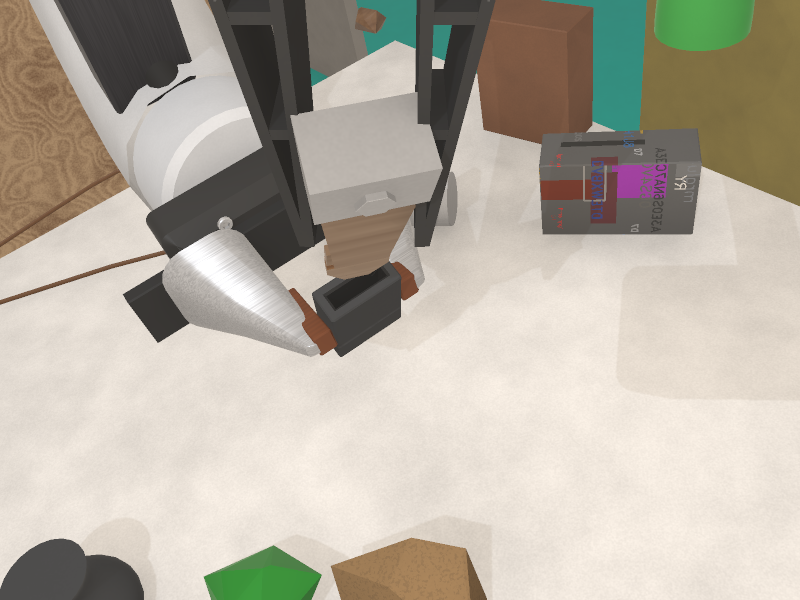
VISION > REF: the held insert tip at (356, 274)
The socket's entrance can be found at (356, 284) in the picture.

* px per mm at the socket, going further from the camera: 3.3
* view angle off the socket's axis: 24 degrees
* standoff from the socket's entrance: 18.7 mm
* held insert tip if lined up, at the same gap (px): (352, 254)
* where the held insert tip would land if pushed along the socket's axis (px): (359, 303)

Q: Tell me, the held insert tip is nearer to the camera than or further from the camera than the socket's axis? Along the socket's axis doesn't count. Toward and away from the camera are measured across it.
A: nearer

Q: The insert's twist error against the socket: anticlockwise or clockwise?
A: The twist error is clockwise.

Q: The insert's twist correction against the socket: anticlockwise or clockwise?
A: The twist correction is anticlockwise.

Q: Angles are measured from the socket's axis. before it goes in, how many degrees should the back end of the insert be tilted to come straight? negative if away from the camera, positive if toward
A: -7°

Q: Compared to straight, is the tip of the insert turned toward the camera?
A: No

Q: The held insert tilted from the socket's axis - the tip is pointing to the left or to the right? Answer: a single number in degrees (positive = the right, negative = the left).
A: -4

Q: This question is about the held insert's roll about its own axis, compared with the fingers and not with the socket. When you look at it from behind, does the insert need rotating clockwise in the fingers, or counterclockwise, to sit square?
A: clockwise

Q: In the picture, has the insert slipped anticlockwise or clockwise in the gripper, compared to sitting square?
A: anticlockwise
